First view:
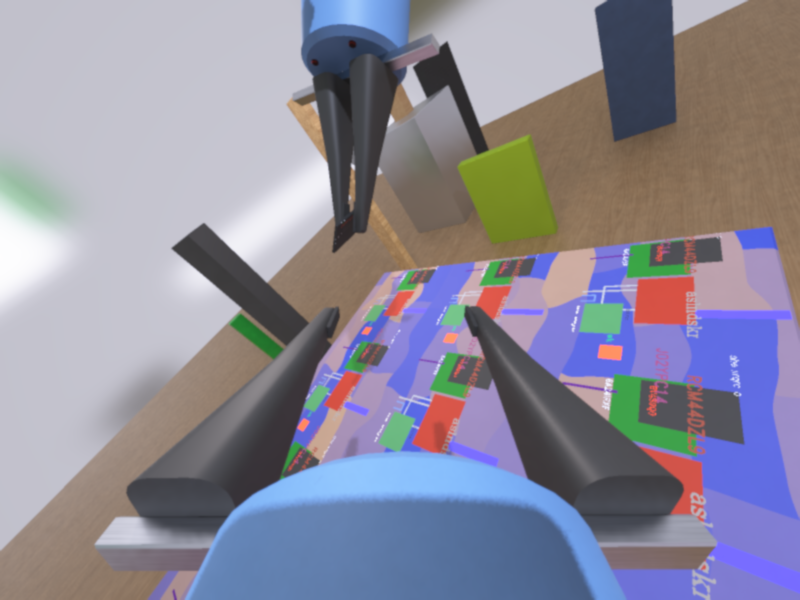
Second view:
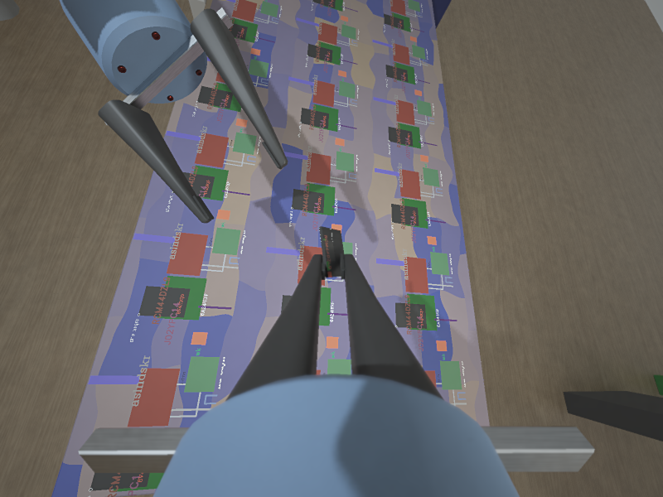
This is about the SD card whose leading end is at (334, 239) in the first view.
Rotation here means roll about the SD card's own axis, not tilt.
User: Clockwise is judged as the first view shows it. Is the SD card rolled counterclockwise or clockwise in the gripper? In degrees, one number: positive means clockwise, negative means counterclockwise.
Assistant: 32
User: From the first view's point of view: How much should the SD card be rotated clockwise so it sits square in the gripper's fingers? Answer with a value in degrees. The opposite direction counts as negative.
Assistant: -32
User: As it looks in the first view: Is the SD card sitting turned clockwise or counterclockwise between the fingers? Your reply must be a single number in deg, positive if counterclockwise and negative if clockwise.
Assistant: -32
